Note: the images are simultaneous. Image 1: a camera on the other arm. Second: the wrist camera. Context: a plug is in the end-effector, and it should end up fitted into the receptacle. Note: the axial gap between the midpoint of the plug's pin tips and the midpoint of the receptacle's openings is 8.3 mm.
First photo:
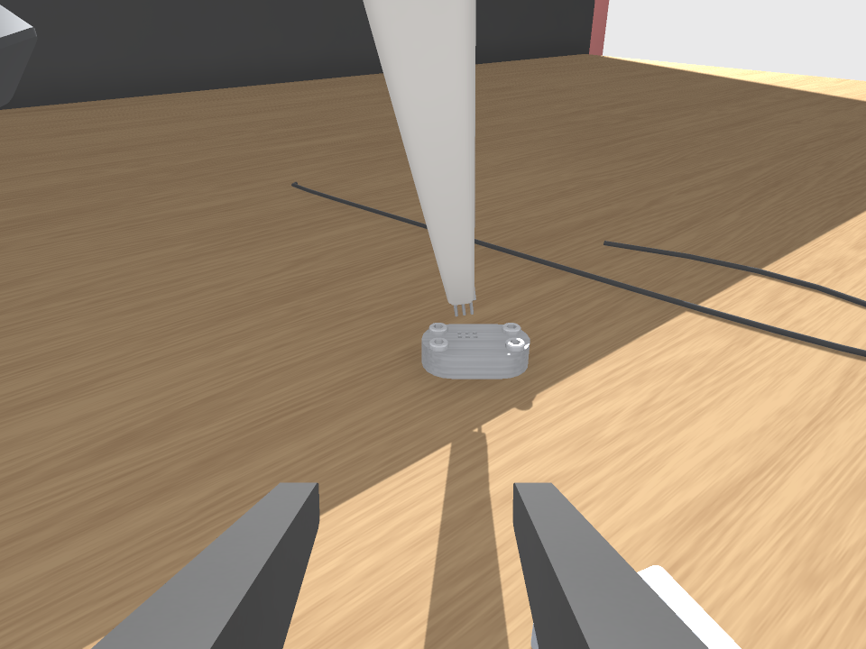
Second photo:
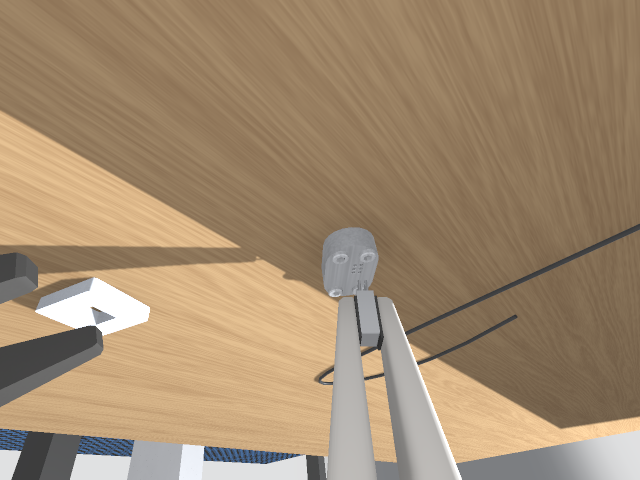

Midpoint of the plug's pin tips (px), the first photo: [464, 312]
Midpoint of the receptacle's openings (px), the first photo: [467, 334]
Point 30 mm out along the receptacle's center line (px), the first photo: [470, 250]
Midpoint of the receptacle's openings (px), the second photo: [357, 269]
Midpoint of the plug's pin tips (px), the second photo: [361, 285]
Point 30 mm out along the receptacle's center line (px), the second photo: [372, 341]
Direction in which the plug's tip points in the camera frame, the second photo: [-0.01, -0.68, 0.73]
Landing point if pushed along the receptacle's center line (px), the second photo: [357, 267]
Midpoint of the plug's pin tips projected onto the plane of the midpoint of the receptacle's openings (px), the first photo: [463, 334]
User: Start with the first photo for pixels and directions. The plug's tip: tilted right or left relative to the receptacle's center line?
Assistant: Right
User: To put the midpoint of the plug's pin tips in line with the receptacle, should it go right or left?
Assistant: Right
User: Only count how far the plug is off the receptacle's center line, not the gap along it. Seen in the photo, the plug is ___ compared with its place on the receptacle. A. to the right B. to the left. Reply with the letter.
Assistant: B
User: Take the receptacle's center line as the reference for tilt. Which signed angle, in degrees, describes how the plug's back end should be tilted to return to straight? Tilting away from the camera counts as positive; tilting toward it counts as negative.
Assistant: +5.8°
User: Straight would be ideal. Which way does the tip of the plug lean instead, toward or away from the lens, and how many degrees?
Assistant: Away from the lens, 5.8°
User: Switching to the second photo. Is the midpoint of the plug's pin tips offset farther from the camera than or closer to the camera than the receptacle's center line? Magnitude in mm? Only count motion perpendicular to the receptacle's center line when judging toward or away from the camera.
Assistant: 1.2 mm closer
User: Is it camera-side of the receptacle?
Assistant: Yes.
